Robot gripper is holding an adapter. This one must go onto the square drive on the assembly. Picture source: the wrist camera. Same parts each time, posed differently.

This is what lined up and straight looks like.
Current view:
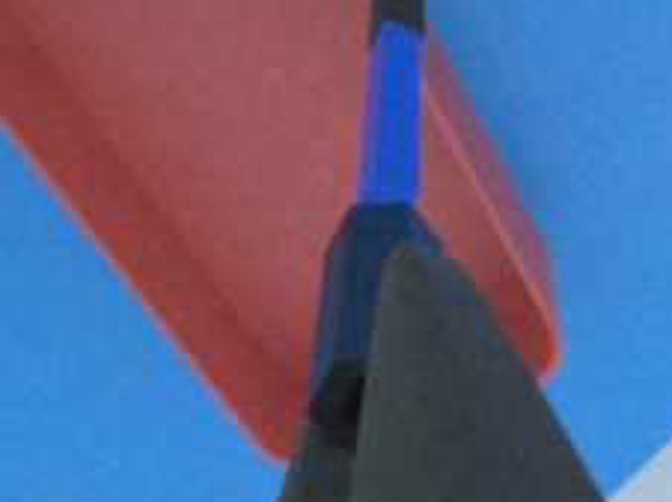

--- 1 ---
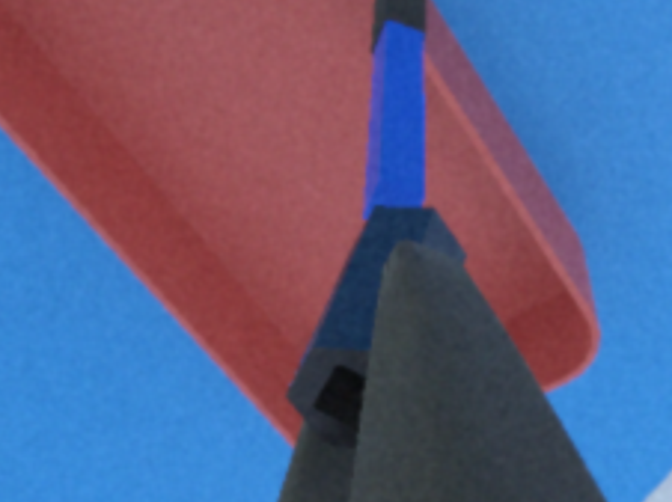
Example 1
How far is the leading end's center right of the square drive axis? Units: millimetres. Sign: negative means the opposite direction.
+1.9

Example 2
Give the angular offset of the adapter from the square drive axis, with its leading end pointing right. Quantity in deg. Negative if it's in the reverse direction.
+10.4

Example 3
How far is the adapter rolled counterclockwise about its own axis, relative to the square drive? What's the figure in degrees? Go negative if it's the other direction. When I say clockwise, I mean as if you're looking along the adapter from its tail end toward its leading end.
-4.5
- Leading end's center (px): (408, 250)
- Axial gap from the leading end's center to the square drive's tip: 8.5 mm

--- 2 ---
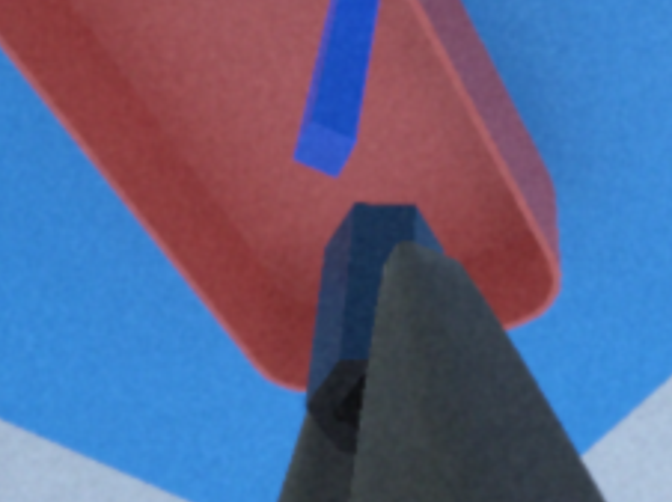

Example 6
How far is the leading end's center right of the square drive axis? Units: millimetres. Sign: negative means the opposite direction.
+9.2

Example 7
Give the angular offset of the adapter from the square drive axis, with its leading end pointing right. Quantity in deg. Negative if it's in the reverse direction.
-1.7

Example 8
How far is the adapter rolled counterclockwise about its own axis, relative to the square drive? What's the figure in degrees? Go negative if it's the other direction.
-5.6
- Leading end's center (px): (384, 246)
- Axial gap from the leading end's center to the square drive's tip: 14.7 mm
